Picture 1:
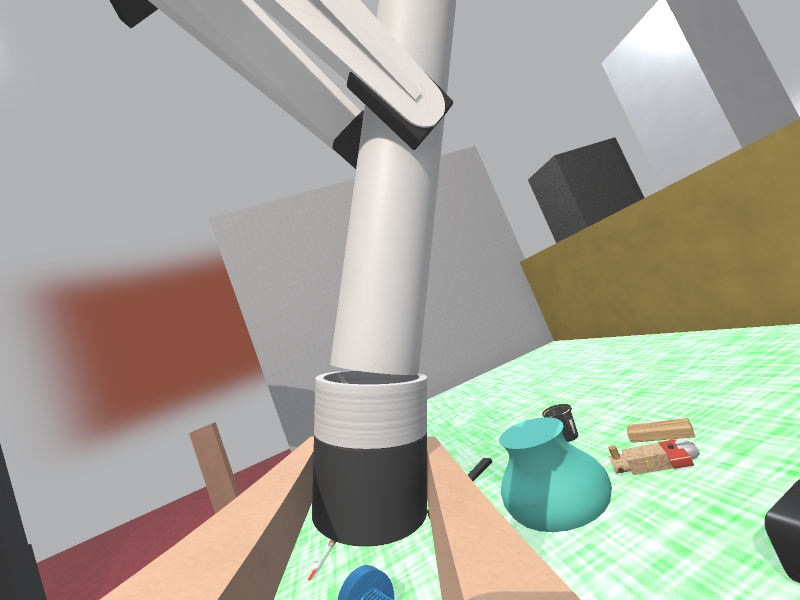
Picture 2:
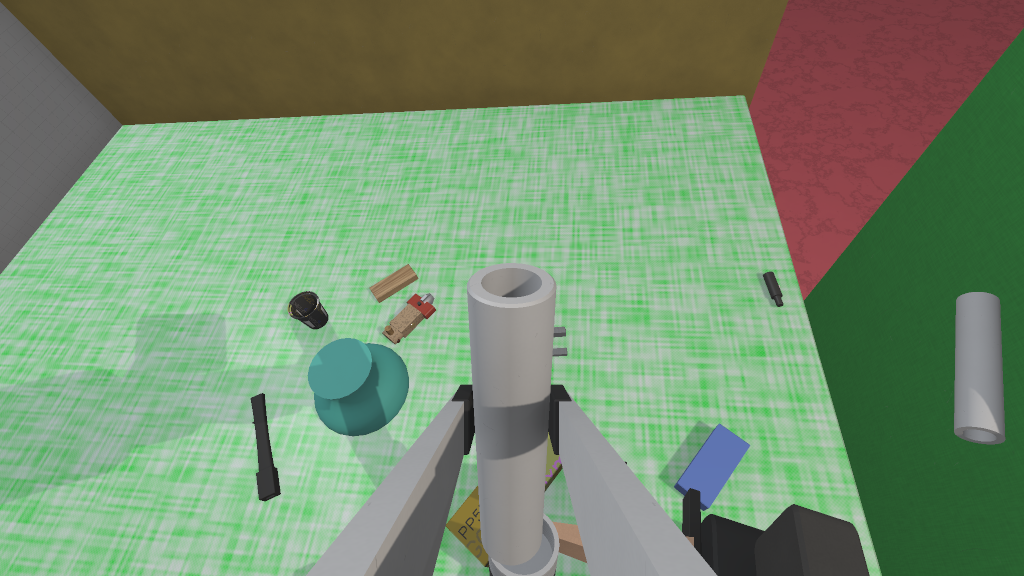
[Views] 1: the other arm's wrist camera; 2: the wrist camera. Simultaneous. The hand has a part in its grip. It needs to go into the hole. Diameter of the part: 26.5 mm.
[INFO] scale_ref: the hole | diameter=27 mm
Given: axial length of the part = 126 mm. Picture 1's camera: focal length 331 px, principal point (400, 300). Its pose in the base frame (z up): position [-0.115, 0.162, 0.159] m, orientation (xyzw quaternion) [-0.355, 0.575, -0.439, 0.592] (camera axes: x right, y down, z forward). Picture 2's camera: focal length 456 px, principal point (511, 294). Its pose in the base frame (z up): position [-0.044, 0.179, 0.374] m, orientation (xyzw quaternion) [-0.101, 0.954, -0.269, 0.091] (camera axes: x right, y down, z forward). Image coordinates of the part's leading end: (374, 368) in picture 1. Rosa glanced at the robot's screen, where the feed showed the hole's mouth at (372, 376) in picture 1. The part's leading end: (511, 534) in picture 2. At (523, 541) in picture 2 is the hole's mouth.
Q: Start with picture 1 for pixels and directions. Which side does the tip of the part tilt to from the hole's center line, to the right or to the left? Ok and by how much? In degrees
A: left, 6.2 deg
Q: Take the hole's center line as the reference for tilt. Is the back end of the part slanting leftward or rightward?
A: It slants rightward.
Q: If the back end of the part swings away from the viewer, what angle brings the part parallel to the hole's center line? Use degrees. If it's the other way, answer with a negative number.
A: -1.8
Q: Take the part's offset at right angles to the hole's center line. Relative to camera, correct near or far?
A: Near
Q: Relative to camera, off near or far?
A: Far
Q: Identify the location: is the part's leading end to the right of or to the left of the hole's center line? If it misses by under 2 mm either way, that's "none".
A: none
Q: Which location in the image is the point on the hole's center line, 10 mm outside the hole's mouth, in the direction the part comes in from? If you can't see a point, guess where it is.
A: (372, 340)
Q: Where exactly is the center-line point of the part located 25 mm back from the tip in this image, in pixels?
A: (384, 286)
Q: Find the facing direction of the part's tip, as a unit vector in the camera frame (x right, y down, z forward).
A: [-0.11, 0.99, -0.12]
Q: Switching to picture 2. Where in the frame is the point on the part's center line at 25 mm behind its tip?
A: (511, 498)
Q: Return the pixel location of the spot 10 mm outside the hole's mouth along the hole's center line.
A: (523, 529)
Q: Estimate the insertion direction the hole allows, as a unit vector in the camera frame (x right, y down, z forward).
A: [-0.01, 0.80, 0.60]
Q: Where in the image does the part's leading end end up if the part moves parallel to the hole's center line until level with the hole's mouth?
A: (511, 536)
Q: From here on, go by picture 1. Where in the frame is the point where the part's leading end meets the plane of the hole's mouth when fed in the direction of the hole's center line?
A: (374, 373)
